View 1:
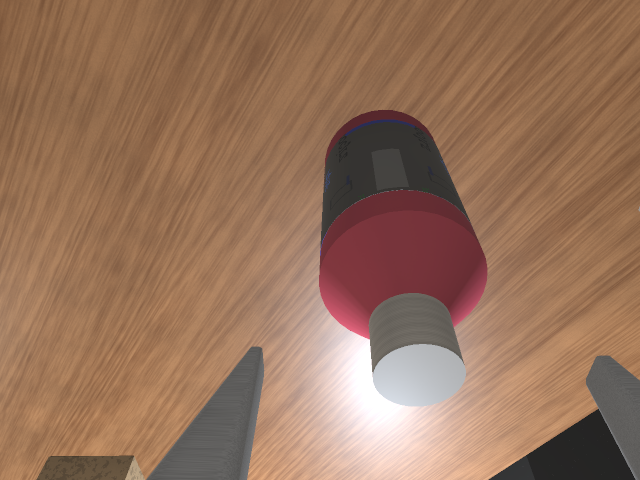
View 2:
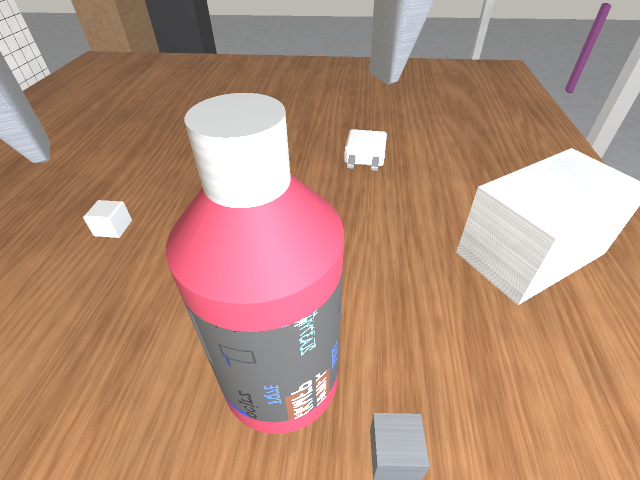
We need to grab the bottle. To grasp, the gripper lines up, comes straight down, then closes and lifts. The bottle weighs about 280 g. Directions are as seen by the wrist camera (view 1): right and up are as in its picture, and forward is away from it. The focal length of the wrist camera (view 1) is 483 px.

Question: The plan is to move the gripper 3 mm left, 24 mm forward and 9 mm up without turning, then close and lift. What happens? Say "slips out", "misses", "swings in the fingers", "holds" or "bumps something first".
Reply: holds

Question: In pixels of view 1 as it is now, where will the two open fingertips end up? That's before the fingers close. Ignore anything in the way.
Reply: [261, 318] and [543, 324]

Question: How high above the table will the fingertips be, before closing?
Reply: 127 mm

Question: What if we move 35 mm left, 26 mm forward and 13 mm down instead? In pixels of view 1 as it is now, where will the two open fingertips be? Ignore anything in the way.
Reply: [172, 379] and [449, 386]

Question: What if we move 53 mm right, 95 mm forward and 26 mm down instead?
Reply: [390, 364] and [589, 369]

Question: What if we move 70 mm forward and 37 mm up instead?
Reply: [281, 238] and [502, 243]

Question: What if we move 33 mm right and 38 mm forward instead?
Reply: [362, 335] and [623, 341]
